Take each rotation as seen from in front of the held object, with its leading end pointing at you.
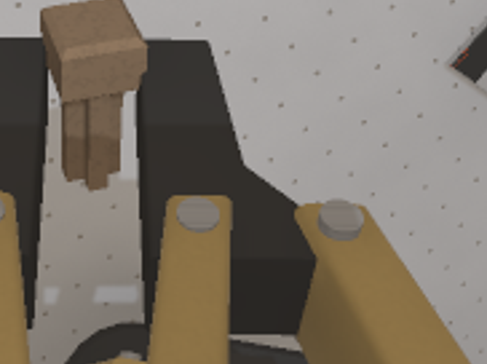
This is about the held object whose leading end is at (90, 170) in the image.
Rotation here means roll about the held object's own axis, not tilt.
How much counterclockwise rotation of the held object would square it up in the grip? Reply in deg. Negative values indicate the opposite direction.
16

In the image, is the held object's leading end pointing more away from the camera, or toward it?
away
